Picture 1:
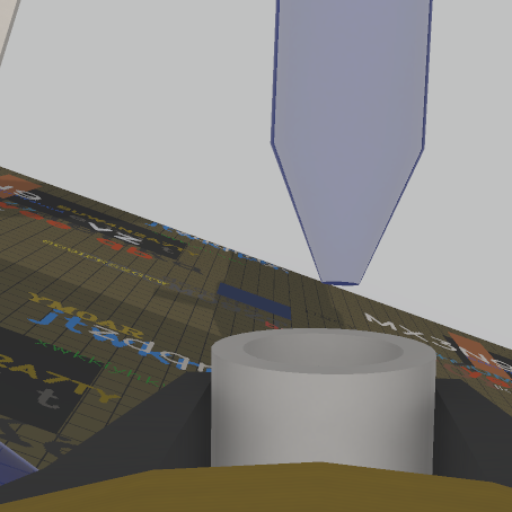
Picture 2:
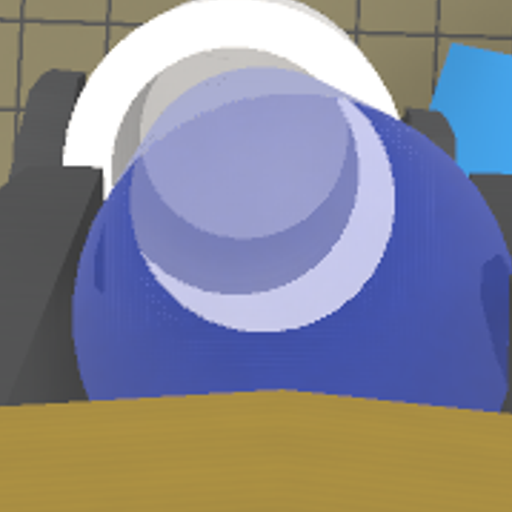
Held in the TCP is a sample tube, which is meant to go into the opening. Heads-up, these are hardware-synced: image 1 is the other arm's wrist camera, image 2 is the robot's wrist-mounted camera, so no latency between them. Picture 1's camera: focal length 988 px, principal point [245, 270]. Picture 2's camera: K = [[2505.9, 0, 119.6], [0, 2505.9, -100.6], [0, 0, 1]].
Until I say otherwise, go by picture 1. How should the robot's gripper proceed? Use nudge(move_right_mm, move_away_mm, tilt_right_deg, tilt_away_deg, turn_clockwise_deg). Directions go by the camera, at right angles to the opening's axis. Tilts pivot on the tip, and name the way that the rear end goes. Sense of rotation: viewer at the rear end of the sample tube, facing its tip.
nudge(-2.5, 0.1, -1, -2, 0)
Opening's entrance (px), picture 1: [322, 348]
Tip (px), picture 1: [340, 283]
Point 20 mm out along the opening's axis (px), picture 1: [325, 221]
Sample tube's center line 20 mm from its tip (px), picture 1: [346, 154]
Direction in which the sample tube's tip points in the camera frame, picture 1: [-0.04, 0.99, 0.10]
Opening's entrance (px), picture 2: [234, 170]
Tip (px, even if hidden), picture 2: [258, 184]
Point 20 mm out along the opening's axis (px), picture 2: [230, 189]
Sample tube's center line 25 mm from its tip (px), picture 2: [263, 202]
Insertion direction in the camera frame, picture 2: [0.07, 0.02, 1.00]
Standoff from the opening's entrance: 10.4 mm
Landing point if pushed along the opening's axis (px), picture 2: [259, 174]
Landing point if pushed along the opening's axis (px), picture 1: [338, 349]
